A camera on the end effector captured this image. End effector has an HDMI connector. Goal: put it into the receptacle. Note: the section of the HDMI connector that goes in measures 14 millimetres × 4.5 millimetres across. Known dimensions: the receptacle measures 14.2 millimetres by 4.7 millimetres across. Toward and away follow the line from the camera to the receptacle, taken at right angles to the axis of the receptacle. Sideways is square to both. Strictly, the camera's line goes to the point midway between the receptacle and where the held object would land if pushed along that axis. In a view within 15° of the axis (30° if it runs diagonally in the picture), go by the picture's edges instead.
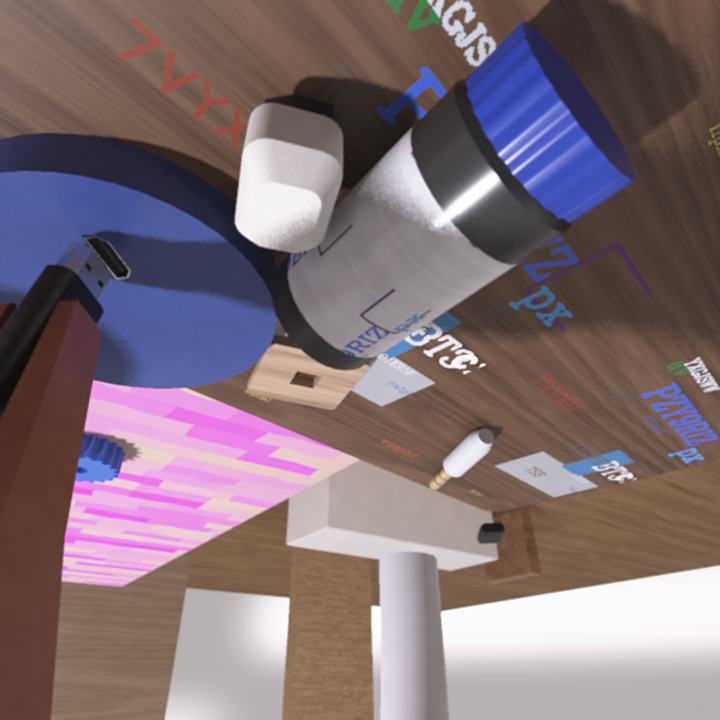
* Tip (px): (94, 261)
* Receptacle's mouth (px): (110, 258)
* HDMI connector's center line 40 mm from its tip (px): (5, 402)
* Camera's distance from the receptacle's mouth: 14.6 cm
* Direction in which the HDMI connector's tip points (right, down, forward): [0.20, -0.84, 0.51]
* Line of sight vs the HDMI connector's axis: 60.3°
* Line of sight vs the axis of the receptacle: 50.3°
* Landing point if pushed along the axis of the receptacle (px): (97, 255)

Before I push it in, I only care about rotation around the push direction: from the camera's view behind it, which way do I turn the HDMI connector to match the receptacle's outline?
Counterclockwise

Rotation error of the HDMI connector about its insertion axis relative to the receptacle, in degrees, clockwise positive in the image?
+6.0

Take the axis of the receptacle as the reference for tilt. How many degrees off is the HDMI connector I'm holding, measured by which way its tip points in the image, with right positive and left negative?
8.9°

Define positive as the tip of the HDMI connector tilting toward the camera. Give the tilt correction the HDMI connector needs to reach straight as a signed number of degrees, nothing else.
-8.5

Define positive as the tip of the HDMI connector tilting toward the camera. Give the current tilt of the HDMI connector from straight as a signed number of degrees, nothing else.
8.5
